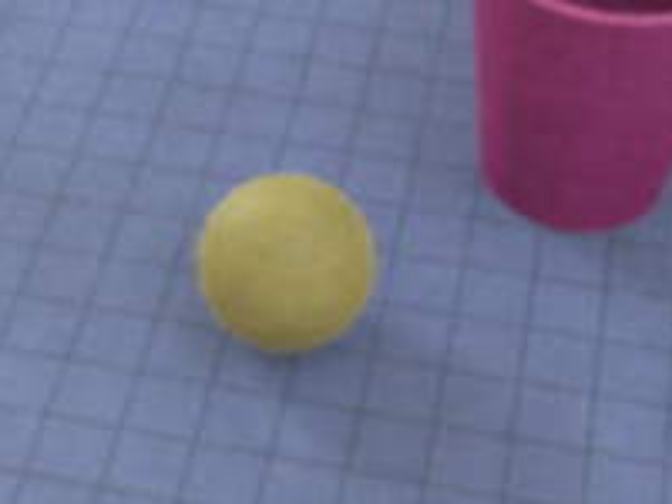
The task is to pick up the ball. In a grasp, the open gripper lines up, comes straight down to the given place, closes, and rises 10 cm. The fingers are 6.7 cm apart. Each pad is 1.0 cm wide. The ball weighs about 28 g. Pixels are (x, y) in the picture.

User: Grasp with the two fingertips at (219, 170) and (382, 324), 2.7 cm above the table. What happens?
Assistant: It's held firmly, and lifts cleanly.
